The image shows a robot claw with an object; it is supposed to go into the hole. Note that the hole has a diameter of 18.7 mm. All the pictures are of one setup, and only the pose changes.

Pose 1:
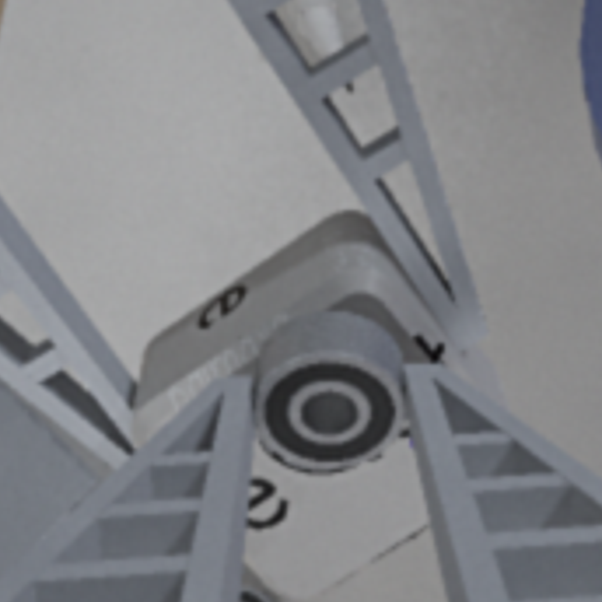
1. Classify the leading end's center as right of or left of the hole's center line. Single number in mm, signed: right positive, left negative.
1.3
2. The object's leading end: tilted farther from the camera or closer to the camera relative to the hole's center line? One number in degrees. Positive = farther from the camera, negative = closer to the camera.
-9
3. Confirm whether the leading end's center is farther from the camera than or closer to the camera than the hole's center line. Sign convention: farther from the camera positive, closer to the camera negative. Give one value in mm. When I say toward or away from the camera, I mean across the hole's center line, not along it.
-8.6

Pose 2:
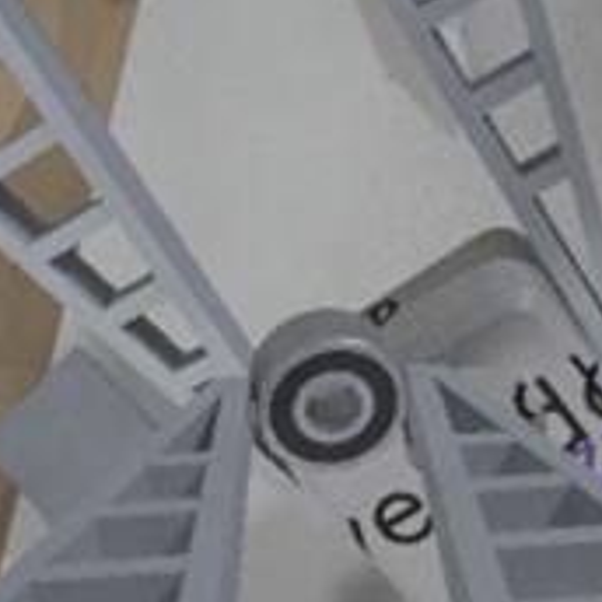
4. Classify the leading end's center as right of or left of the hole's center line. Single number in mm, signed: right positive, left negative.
-18.9
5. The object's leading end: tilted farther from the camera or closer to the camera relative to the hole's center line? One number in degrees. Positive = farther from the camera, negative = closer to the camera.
-1
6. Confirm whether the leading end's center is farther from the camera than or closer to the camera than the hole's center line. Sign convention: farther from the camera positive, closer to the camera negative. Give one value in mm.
-10.5

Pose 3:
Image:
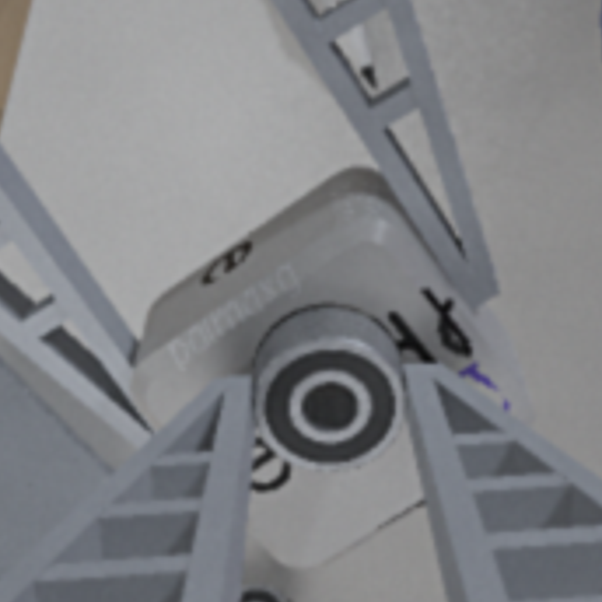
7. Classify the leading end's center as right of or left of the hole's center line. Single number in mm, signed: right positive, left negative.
0.0
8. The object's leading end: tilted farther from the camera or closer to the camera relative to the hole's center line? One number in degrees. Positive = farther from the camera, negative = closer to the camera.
0
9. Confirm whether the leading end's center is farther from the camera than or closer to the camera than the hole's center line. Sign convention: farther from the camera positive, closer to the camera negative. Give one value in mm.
0.0

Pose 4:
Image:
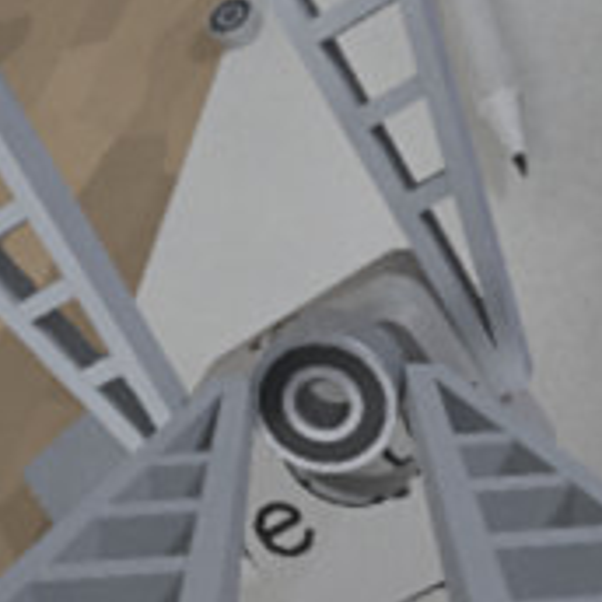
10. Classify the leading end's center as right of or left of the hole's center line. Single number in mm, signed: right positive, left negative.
-4.6
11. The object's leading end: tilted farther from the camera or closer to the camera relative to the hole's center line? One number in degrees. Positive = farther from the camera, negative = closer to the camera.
1
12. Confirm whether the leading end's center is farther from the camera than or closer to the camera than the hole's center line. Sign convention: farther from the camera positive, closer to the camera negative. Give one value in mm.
-9.7

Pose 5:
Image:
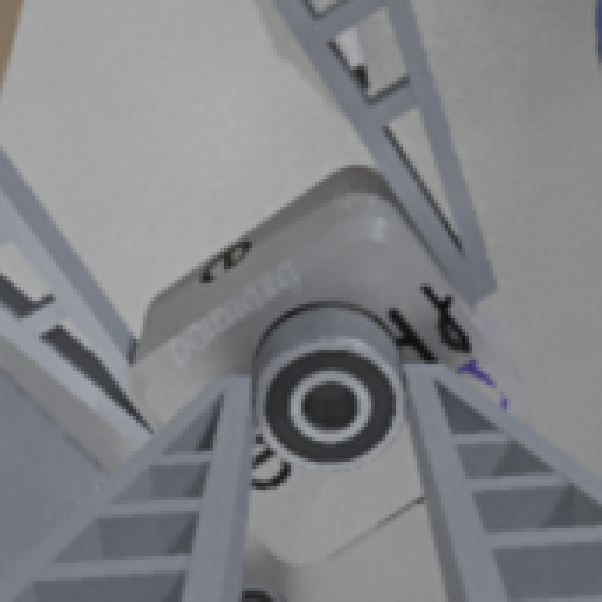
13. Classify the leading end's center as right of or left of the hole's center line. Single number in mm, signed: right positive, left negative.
0.0
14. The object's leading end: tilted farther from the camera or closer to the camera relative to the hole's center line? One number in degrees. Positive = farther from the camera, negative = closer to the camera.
0
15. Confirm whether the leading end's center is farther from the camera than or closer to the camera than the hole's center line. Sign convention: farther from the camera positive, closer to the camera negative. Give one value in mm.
0.0

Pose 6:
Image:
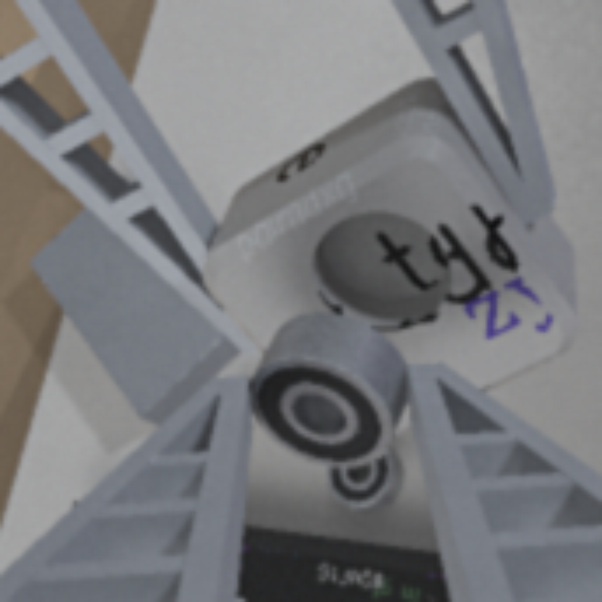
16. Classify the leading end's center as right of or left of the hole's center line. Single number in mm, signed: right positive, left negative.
-2.5
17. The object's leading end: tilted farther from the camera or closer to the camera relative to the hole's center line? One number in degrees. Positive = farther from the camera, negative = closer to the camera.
-10
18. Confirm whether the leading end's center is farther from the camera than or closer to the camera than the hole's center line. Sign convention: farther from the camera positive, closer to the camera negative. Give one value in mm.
3.9
